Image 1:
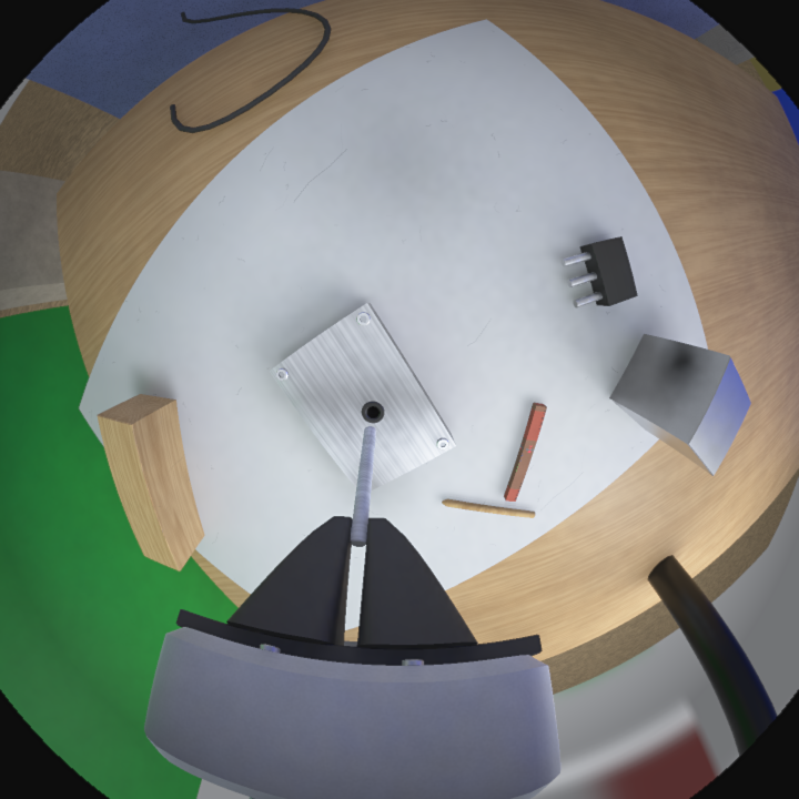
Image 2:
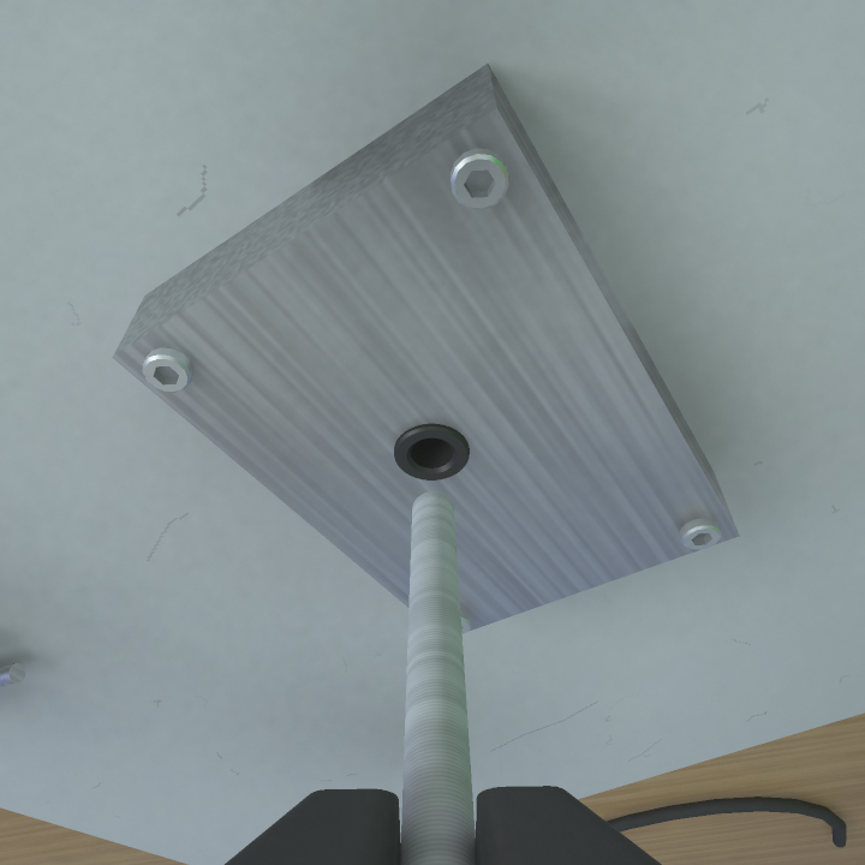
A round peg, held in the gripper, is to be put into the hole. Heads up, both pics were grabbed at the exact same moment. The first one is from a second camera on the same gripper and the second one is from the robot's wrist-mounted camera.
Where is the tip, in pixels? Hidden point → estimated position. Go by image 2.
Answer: (433, 508)
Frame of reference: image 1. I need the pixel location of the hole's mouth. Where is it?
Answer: (372, 412)
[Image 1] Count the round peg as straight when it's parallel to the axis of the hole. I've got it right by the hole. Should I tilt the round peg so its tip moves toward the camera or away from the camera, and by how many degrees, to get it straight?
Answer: Tip away from the camera, 17°
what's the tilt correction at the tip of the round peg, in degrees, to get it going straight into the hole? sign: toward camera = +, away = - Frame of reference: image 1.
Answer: -17°
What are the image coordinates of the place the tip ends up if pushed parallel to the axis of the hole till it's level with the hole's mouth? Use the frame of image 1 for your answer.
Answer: (372, 419)
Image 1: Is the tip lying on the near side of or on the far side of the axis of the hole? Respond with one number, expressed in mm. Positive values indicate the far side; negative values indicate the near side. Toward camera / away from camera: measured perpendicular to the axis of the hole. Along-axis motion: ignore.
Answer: +4
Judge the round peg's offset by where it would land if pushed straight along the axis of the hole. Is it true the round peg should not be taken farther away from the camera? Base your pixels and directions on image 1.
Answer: Yes
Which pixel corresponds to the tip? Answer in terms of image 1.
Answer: (370, 430)
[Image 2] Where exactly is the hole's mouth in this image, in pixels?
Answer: (431, 456)
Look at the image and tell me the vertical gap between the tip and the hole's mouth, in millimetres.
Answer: 14
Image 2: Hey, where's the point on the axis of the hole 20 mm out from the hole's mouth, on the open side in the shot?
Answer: (432, 560)
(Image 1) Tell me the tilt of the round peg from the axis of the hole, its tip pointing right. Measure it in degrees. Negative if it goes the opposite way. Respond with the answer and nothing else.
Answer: -3
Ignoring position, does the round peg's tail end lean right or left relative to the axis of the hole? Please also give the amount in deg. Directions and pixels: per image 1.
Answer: 3° right
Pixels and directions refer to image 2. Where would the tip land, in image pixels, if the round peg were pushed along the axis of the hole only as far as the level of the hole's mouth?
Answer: (432, 439)
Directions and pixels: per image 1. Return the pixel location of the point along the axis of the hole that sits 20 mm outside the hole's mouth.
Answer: (369, 428)
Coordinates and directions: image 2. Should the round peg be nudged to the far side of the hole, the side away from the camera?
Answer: Yes
